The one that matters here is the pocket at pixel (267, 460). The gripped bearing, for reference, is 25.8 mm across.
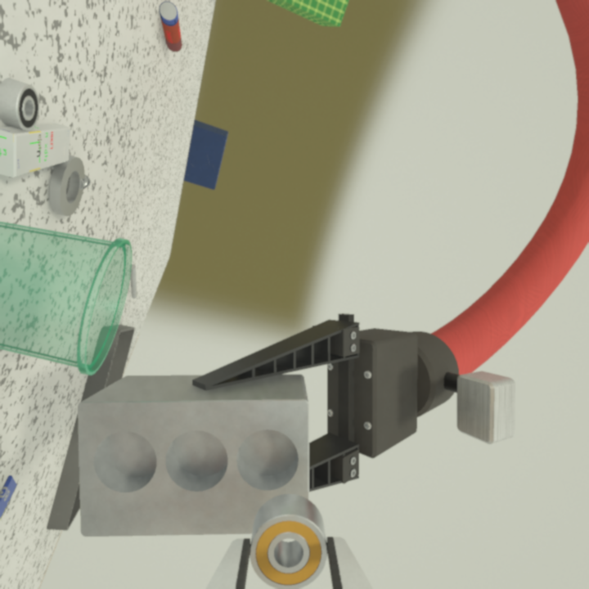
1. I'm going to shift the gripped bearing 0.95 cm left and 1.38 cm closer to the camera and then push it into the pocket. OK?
Yes. It's already straight, so go ahead.

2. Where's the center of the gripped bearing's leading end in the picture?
(288, 528)

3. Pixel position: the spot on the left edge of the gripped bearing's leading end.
(253, 527)

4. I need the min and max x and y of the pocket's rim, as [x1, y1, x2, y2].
[236, 429, 298, 490]

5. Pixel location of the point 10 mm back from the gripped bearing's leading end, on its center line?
(288, 549)

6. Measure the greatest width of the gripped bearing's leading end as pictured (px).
71 px

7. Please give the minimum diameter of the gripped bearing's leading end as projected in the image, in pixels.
69 px

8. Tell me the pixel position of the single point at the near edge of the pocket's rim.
(269, 429)

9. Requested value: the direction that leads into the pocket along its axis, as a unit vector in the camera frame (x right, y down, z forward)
[-0.02, -0.03, 1.00]

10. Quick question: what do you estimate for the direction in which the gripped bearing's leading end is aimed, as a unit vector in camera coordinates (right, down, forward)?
[-0.02, -0.03, 1.00]

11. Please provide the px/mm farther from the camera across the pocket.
2.3

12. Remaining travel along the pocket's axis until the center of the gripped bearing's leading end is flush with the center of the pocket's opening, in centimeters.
2.19 cm

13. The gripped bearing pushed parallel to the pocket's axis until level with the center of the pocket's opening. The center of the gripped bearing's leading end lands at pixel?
(288, 493)

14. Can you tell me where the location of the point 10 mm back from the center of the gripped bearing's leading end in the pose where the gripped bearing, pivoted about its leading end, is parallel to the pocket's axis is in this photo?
(288, 549)

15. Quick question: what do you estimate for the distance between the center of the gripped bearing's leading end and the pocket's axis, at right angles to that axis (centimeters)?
1.68 cm
